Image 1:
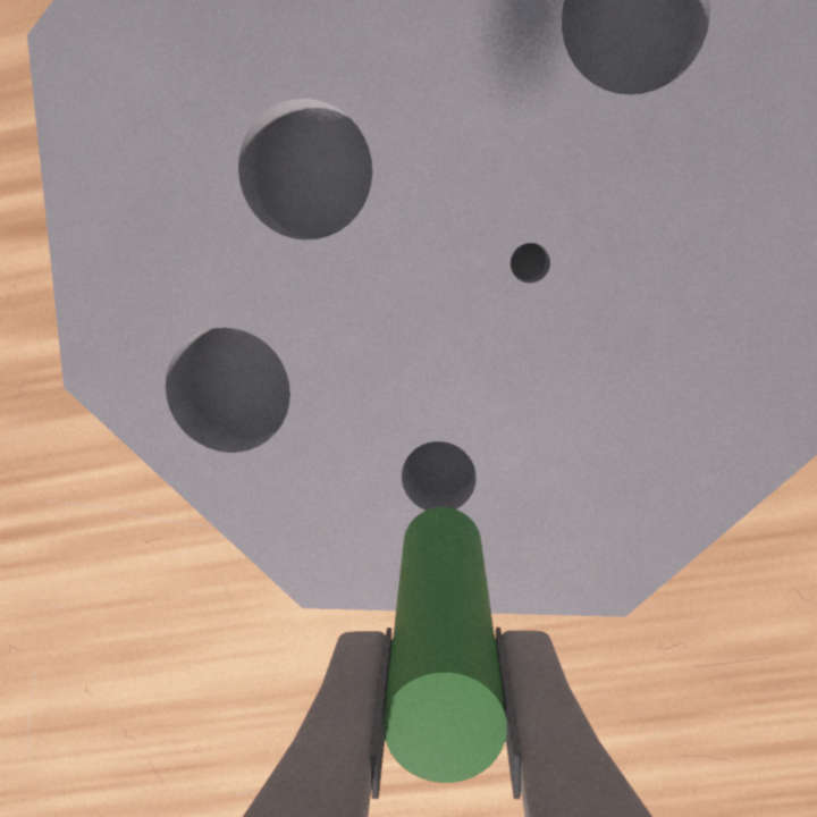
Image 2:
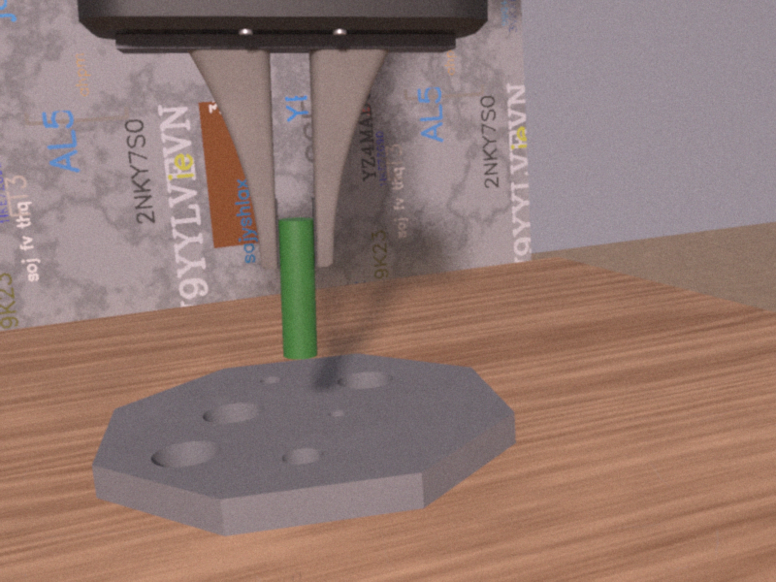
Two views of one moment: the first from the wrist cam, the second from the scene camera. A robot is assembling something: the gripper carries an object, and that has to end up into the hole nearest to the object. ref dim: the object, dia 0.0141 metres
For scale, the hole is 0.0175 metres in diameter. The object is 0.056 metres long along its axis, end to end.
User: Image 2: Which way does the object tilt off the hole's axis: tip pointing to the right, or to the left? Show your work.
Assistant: Tip at [300, 355]
50 mm back along its center line: [296, 234]
If it were straight, that would be at [289, 234]
The difference has a component of 6.7 px to the right
At about 2.51 px/mm, that's 6.7 / 2.51 = 2.7 mm
Its back end leans asin(2.7 / 50) = 3° that way, so its tip points to the left
So: left

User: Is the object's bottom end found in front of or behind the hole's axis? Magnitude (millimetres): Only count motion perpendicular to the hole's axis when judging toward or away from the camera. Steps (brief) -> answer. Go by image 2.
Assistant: Image 2: tip at [300, 355], hole at [302, 456]
Image 1: tip at [442, 544], hole at [438, 477]
Let g be the gap along the axis, d the offset away from image 2's camera, and s the offset to the right in image 2
s ≈ 2.9 mm
In image 2 it looks 40.8 mm out along the axis: 0.93 g + 0.36 d = 40.8
In image 1 it looks 11.7 mm out along the axis: 0.3 g - 0.95 d - 0.12 s = 11.7
Solving: g = 43.5 mm, d = 1.0 mm
So: behind, 1.0 mm

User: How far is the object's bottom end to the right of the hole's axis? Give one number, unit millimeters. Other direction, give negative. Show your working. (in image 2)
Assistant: Tip at [300, 355], hole at [302, 456]
Gap along the axis ≈ 43.3 mm
Pushed straight in, it lands at [309, 454]
Its miss has a component of 6.9 px to the right
Scale that way ≈ 2.4 px/mm
Offset = 6.9 / 2.4 = 2.9 mm
So: 2.9
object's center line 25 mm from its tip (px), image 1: [443, 606]
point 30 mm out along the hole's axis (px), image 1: [430, 522]
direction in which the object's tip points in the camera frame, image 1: [0.03, -0.21, 0.98]
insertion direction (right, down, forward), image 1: [0.08, -0.21, 0.97]
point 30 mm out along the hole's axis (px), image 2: [296, 387]
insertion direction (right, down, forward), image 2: [0.07, 0.98, 0.19]
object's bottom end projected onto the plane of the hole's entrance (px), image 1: [451, 473]

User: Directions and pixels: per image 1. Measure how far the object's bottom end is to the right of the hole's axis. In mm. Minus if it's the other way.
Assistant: 2.8

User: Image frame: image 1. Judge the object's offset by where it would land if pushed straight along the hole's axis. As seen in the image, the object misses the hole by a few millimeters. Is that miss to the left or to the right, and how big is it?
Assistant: To the right, 2.8 mm

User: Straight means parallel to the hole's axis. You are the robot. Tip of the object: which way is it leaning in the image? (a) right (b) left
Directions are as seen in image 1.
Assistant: b
